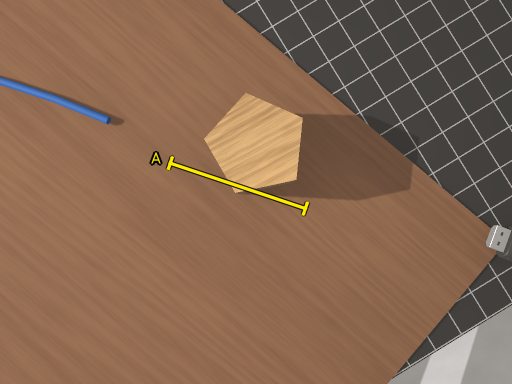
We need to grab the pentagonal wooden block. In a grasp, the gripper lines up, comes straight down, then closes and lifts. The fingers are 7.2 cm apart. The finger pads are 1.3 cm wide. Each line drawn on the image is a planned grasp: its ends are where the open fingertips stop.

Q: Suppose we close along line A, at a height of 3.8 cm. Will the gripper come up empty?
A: Yes.
